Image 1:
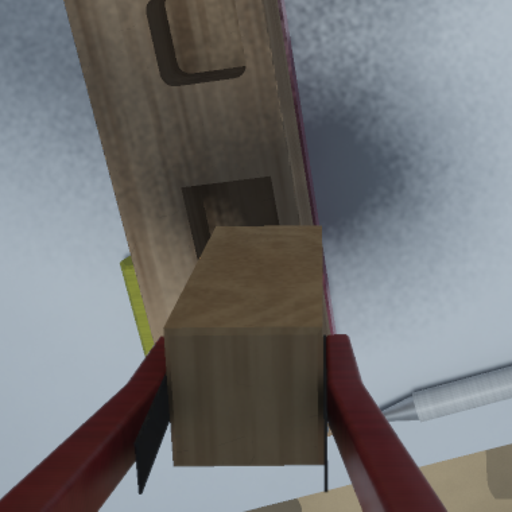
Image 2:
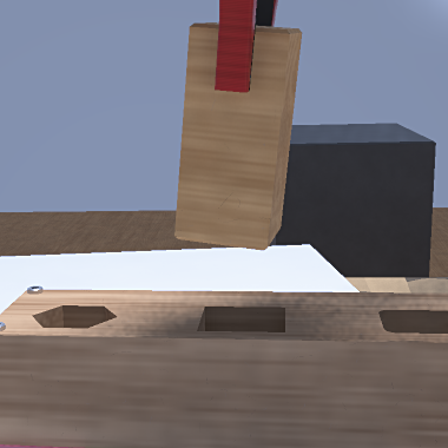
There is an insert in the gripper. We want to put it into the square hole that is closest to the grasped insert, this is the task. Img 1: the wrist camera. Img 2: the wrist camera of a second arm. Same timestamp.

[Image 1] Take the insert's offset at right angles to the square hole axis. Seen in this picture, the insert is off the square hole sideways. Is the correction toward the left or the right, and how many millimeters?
Toward the left, 16.5 mm
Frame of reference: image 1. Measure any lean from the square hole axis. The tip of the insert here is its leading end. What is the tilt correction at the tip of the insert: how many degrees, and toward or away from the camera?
6° toward the camera
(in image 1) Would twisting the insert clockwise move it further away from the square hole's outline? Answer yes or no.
Yes
